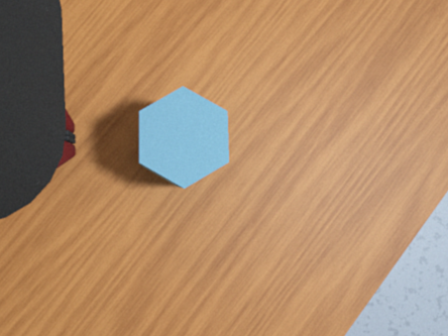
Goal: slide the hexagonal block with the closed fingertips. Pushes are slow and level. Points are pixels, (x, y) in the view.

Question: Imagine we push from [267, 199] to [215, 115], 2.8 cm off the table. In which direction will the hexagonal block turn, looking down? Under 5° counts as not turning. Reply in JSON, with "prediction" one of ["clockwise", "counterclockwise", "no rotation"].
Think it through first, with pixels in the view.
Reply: In the view, it goes mostly up.
The center of mass is at [179, 141].
The push's line passes right of the center of mass.
Pushing up, right of the center of mass, turns it counterclockwise.
Answer: {"prediction": "counterclockwise"}
